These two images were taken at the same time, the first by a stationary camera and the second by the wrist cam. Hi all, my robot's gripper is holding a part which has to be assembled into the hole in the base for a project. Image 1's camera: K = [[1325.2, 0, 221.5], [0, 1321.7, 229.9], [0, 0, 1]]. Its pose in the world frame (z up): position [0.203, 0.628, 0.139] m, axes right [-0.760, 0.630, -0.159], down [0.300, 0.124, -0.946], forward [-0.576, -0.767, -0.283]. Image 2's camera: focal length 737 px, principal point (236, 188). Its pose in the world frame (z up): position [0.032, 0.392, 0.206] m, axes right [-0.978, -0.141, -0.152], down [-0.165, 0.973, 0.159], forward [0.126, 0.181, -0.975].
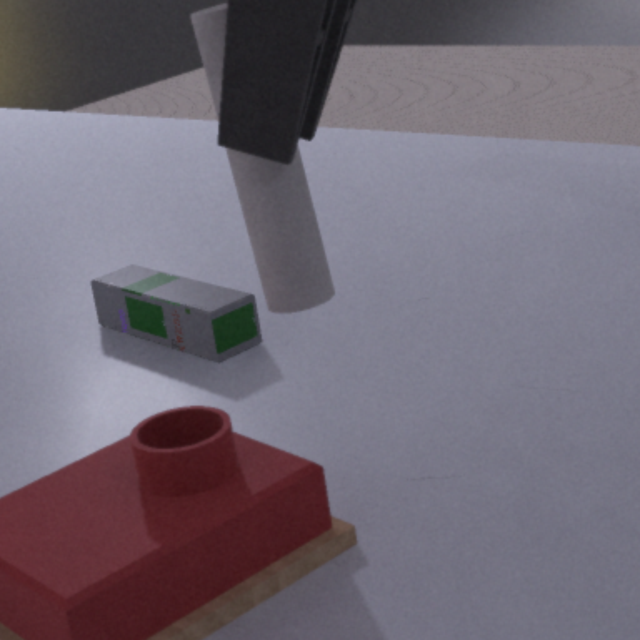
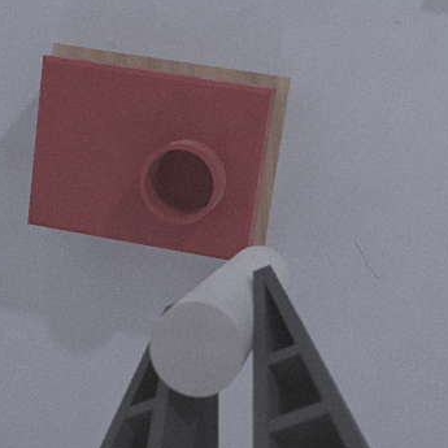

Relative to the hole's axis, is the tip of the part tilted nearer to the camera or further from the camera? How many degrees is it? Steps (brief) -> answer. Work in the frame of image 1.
If it were straight, the part would be seen about 70° from end-on
It's seen about 73° from end-on
Its back end leans 73 - 70 = 3° further from the camera, so its tip points nearer to the camera
Answer: nearer, 3°
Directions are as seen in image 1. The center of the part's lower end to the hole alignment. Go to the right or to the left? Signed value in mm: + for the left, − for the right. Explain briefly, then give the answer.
Tip at (301, 300), hole at (180, 428)
Gap along the axis ≈ 20.9 mm
Pushed straight in, it lands at (316, 396)
Its miss has a component of 139.3 px to the right
Scale that way ≈ 5.0 px/mm
Offset = 139.3 / 5.0 = 27.9 mm
Answer: 27.9
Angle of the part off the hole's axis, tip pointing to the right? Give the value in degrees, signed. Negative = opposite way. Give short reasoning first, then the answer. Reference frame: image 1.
Tip at (301, 300)
50 mm back along its center line: (238, 54)
If it were straight, that would be at (263, 51)
The difference has a component of 24.8 px to the left
At about 5.33 px/mm, that's 24.8 / 5.33 = 4.7 mm
Its back end leans asin(4.7 / 50) = 5° that way, so its tip points to the right
Answer: 5
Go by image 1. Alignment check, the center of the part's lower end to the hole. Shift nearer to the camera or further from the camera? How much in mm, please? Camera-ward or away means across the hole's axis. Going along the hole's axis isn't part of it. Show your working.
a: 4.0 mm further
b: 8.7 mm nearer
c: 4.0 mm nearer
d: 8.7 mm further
Image 1: tip at (301, 300), hole at (180, 428)
Image 2: tip at (258, 276), hole at (178, 184)
Let g be the gap along the axis, d the offset away from image 1's camera, and s the offset to the right in image 1
s ≈ 27.9 mm
In image 1 it looks 20.1 mm out along the axis: 0.91 g + 0.41 d - 0.02 s = 20.1
In image 2 it looks -3.1 mm out along the axis: 0.27 g - 0.94 d - 0.18 s = -3.1
Solving: g = 20.9 mm, d = 4.0 mm
Answer: c
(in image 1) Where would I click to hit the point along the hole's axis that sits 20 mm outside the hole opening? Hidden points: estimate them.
(162, 335)
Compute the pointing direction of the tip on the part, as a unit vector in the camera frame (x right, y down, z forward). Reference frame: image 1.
[0.25, 0.94, 0.23]
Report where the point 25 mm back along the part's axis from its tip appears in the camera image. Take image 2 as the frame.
(238, 299)
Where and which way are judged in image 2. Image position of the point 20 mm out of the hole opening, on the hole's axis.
(158, 198)
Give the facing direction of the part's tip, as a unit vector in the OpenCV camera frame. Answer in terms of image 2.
[0.18, -0.05, 0.98]
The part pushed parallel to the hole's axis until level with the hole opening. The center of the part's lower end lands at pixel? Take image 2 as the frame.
(269, 253)
